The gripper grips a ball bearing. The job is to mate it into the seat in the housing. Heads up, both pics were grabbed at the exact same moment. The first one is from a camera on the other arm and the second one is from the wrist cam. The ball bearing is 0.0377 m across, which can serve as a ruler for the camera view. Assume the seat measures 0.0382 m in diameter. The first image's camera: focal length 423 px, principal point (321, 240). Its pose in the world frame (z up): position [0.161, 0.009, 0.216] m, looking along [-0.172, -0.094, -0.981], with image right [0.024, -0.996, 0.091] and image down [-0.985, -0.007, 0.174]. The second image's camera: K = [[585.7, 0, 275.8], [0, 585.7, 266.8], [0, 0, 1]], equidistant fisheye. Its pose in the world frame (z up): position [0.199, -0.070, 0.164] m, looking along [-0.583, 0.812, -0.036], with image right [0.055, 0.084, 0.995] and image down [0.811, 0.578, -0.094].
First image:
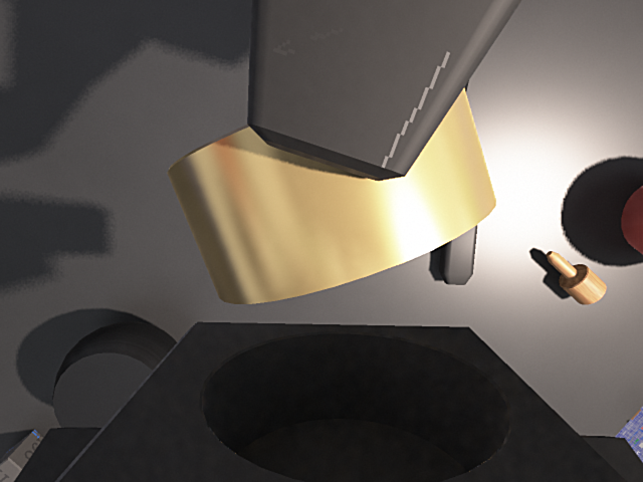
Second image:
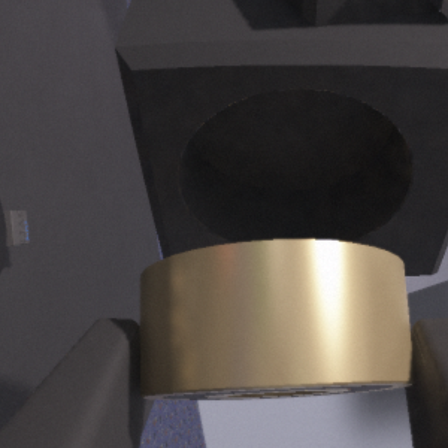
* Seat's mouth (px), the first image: (352, 383)
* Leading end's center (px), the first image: (351, 241)
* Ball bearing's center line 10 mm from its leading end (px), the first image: (326, 170)
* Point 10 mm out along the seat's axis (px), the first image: (354, 310)
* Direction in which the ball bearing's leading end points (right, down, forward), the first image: [0.34, 0.93, 0.16]
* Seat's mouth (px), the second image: (296, 184)
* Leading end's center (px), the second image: (272, 279)
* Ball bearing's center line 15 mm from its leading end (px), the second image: (277, 383)
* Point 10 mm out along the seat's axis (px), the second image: (299, 231)
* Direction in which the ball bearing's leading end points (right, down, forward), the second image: [-0.05, -0.97, 0.25]
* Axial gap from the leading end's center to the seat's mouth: 1.8 cm
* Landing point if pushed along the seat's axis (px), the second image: (270, 185)
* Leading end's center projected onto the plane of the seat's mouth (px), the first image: (347, 369)
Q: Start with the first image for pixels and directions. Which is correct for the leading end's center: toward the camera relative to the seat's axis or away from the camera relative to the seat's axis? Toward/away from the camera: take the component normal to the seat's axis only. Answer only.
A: Away
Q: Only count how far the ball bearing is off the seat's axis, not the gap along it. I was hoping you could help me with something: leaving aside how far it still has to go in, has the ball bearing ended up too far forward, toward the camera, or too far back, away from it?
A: back
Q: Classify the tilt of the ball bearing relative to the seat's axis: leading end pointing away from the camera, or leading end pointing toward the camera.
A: Away
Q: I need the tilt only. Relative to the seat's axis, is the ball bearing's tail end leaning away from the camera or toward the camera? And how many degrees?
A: Toward, 4 degrees
